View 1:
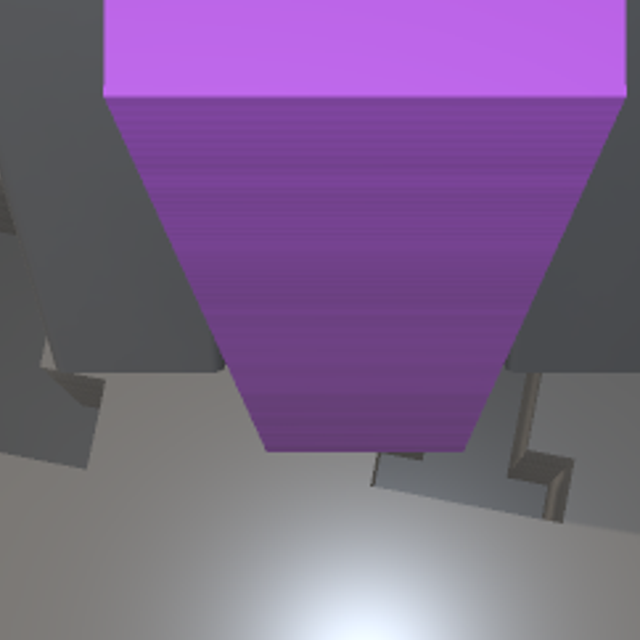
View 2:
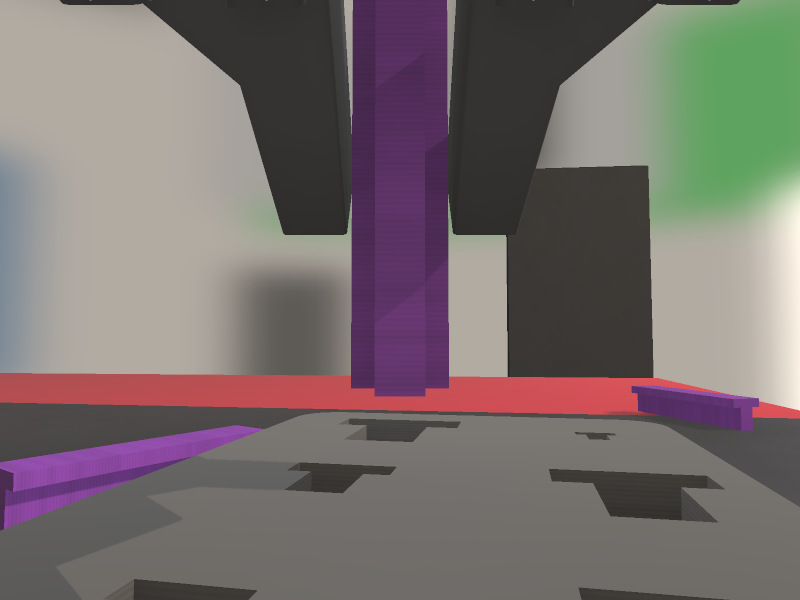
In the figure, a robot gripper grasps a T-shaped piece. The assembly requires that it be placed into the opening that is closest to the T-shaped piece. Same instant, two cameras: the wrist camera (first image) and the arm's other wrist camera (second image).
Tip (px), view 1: (364, 354)
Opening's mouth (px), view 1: (484, 409)
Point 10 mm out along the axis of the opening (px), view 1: (496, 384)
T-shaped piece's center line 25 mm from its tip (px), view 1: (364, 250)
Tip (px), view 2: (399, 390)
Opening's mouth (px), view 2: (331, 476)
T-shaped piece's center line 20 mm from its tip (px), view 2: (399, 232)
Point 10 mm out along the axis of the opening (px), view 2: (332, 397)
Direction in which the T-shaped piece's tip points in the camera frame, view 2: [0.00, 1.00, -0.06]
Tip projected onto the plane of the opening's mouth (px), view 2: (399, 480)
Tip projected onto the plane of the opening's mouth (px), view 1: (364, 385)
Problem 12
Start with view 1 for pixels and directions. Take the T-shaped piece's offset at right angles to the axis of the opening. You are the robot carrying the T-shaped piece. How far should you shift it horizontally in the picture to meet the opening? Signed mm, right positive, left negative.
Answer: +8.6 mm
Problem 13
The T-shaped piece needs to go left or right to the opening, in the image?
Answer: Right
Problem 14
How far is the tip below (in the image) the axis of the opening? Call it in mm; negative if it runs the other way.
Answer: -1.8
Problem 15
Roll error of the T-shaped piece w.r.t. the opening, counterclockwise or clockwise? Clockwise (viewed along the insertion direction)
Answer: Counterclockwise
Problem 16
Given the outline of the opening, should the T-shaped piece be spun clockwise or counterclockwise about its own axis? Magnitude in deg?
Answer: 11° clockwise
